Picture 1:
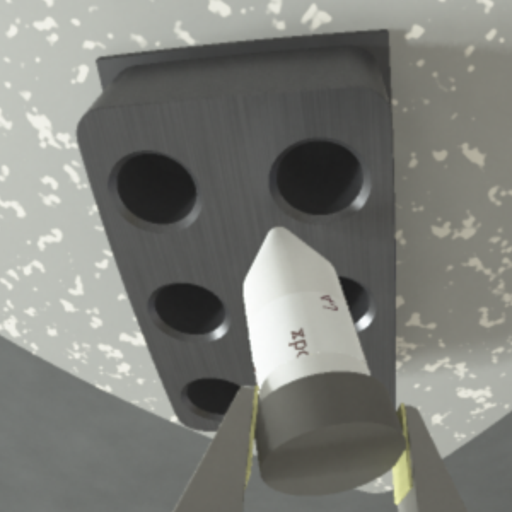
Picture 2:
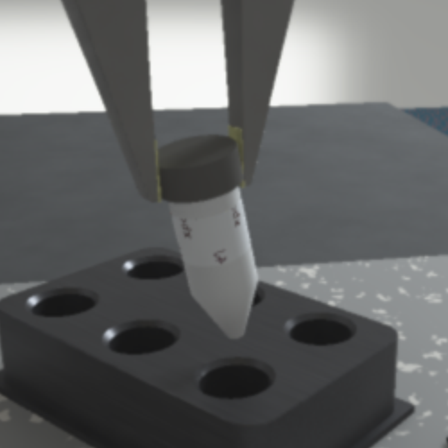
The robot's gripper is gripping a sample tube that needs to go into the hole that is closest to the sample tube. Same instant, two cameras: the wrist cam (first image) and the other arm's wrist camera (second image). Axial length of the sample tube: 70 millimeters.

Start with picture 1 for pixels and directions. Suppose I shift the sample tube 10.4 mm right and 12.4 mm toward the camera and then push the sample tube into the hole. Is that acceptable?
No. Tilt the sample tube's back end 11.5° left, pivoting on its leading end. Then make that move, and guide it straight in.
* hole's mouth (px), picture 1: (320, 183)
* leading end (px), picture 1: (278, 235)
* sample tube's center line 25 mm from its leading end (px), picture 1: (293, 299)
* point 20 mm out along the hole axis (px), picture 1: (320, 226)
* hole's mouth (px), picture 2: (234, 377)
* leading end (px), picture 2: (235, 334)
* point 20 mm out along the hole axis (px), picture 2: (233, 323)
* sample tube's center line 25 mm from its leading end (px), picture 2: (221, 273)
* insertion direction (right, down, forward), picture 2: [-0.04, 0.94, 0.34]
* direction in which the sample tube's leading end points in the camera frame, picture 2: [0.12, 0.88, 0.46]
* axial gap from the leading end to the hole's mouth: 7.8 mm
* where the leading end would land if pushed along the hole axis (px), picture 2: (236, 353)
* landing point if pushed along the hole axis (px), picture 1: (280, 218)
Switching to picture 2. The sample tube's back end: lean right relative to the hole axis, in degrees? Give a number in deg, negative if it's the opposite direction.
-9.9
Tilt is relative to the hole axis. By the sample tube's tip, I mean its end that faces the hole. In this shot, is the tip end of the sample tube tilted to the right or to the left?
It's tilted to the right.
